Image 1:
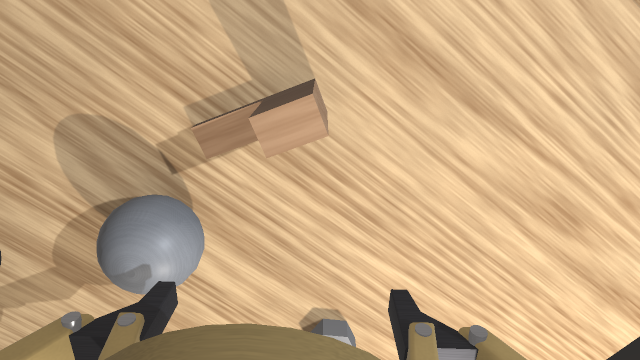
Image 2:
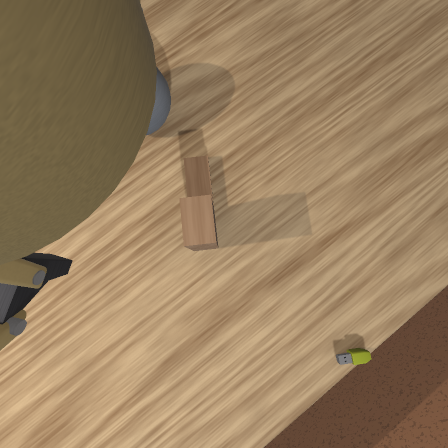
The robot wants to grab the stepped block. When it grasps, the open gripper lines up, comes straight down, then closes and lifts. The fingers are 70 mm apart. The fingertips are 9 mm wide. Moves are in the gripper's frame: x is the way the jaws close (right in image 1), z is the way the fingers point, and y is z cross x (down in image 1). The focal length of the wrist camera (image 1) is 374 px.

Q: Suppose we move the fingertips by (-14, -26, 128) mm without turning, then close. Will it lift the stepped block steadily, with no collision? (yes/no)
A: yes

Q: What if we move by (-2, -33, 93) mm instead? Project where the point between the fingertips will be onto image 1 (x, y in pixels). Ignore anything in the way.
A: (297, 129)
